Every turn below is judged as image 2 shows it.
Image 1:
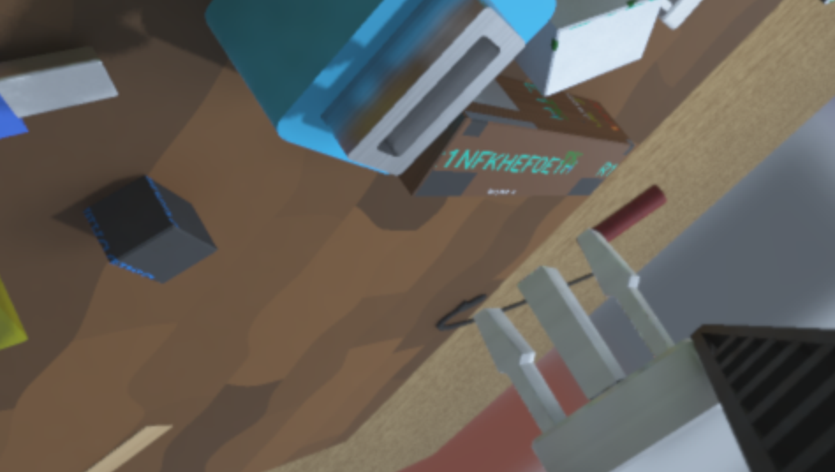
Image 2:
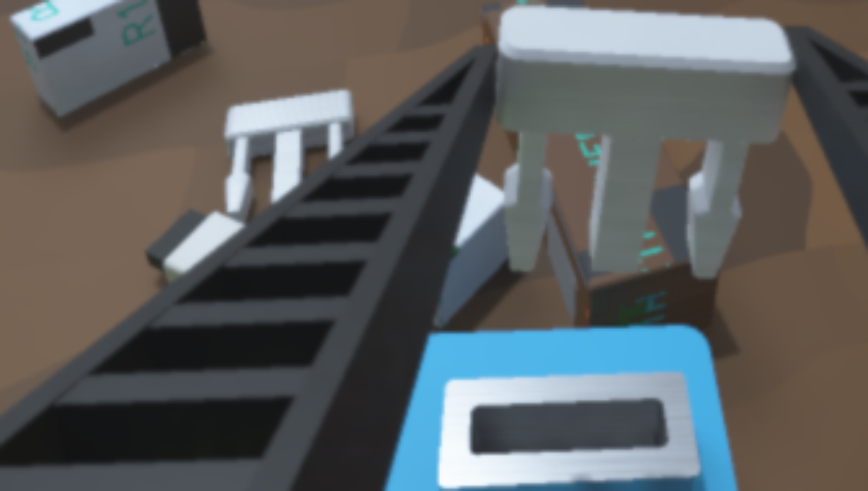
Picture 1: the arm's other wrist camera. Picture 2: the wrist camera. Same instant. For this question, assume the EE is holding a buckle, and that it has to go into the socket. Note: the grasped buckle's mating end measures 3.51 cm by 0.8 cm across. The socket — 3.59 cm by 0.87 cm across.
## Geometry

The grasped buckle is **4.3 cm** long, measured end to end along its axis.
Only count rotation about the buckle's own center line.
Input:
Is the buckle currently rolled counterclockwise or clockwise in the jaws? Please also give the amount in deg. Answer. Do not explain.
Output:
3 degrees counterclockwise
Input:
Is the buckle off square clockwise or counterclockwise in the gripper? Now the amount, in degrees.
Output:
3 degrees counterclockwise
